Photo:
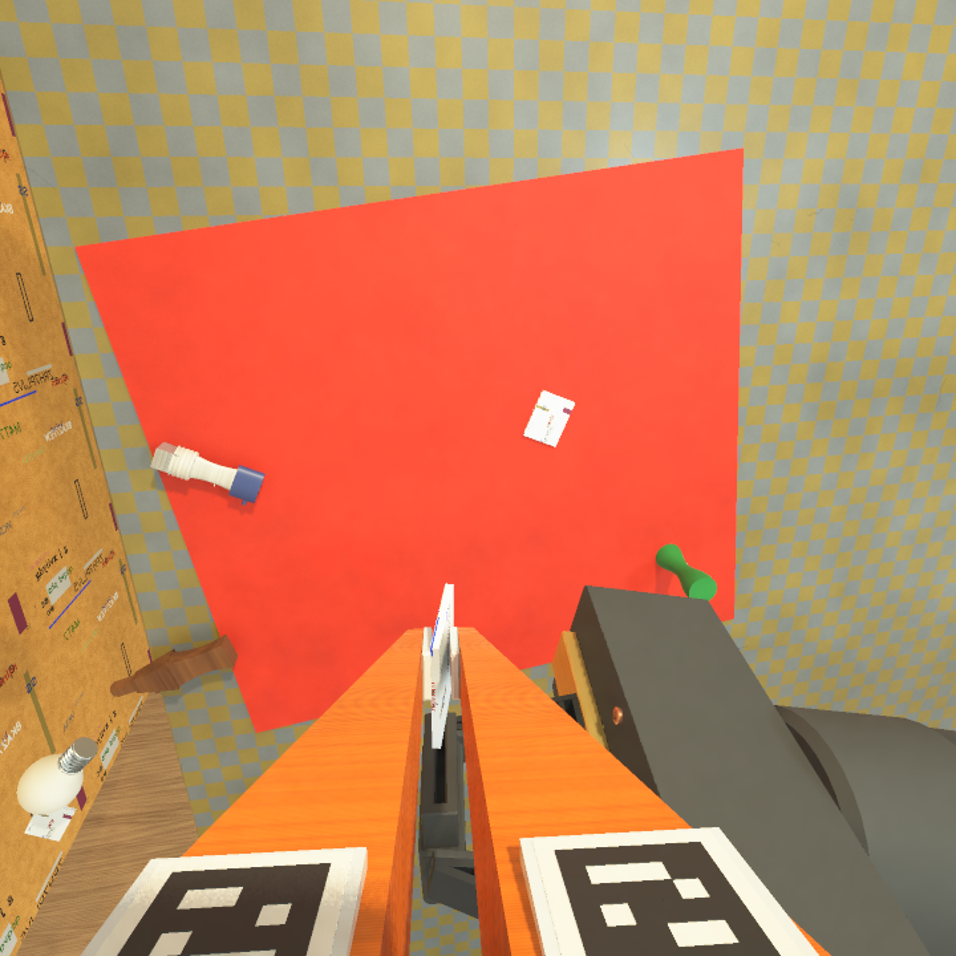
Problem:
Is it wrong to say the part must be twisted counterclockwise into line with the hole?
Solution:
No

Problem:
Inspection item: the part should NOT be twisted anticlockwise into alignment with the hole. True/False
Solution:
False

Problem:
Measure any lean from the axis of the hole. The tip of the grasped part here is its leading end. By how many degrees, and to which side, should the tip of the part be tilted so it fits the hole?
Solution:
2° to the right

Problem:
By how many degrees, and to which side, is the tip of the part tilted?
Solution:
2° to the left

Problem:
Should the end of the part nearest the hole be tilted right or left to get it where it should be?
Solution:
right

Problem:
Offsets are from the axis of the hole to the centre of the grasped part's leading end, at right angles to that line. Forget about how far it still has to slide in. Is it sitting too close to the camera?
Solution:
No

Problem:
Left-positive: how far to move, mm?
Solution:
1.7 mm

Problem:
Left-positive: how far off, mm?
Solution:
-1.7 mm

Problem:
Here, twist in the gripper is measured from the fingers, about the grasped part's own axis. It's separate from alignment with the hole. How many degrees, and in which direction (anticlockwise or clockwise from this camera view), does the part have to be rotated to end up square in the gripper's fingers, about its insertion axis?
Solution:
9°, anticlockwise

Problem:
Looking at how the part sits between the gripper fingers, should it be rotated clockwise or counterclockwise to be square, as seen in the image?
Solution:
Counterclockwise
